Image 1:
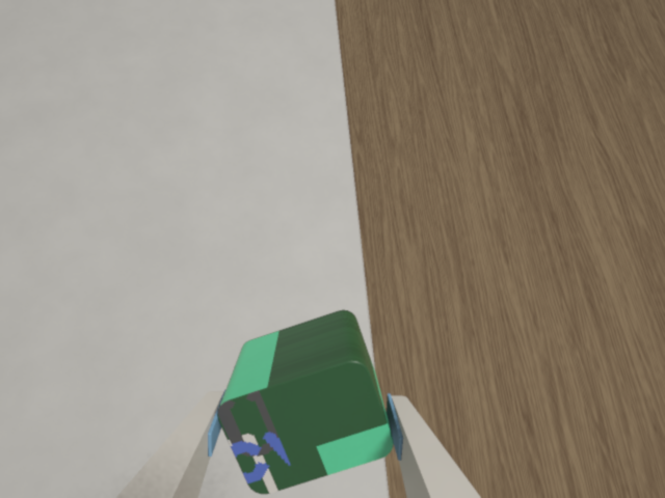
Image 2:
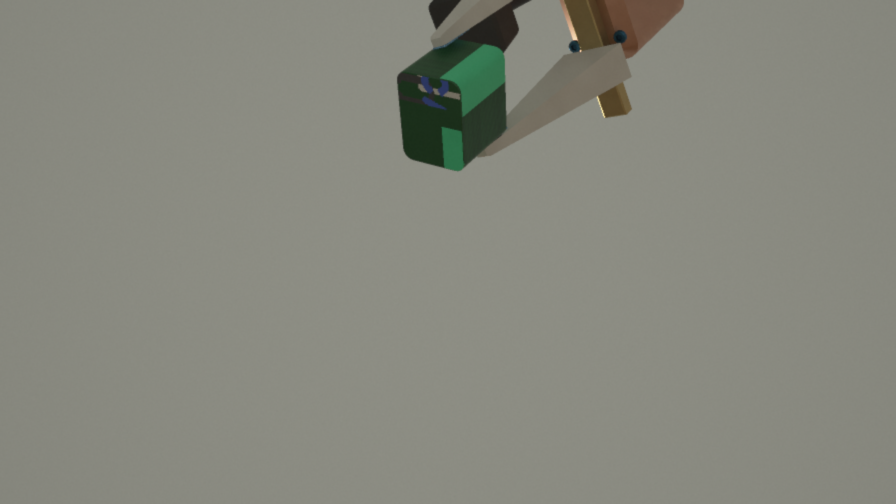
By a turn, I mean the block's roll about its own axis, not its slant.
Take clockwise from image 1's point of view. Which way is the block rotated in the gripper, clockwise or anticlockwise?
anticlockwise
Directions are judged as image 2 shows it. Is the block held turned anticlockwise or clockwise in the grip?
clockwise
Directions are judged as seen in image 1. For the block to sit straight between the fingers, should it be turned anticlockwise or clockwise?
clockwise
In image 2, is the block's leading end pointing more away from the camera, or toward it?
toward
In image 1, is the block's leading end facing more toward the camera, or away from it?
away
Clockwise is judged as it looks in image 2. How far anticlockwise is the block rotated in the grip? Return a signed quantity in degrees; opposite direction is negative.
-21.5
